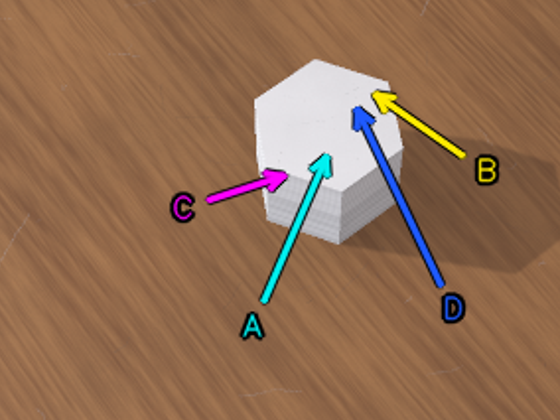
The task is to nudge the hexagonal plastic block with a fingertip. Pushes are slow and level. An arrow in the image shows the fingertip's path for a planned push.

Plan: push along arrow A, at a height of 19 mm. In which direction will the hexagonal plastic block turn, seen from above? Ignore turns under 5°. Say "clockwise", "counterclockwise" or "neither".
neither
